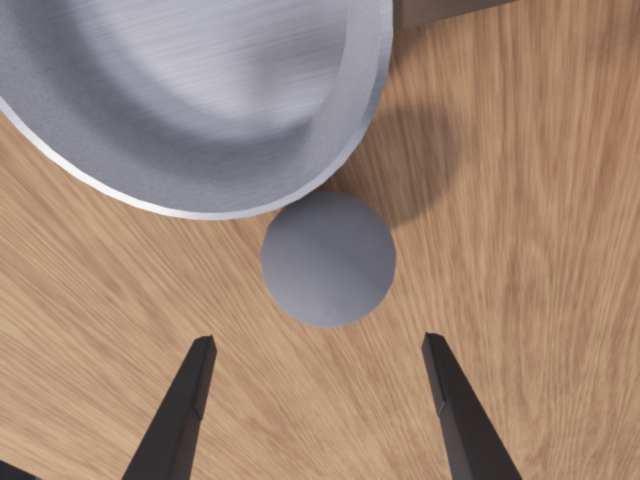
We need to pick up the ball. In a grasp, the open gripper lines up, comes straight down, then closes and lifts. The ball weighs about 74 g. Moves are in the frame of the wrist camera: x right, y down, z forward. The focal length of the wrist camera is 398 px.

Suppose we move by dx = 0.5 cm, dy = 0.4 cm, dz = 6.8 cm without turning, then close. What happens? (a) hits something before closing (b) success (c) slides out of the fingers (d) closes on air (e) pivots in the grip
c

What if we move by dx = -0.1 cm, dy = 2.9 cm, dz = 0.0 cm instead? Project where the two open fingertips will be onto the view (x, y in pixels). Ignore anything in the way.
[213, 430] and [421, 427]

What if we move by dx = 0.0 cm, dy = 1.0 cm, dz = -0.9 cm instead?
[207, 381] and [430, 378]

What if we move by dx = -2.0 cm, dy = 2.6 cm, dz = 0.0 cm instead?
[154, 421] and [362, 418]

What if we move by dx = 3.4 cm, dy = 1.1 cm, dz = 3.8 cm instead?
[319, 345] and [481, 343]

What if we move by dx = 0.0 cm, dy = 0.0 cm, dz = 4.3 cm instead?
[241, 317] and [397, 315]

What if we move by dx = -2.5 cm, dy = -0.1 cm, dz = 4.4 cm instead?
[185, 315] and [340, 313]

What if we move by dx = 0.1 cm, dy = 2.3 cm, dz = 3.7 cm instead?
[240, 374] and [401, 371]
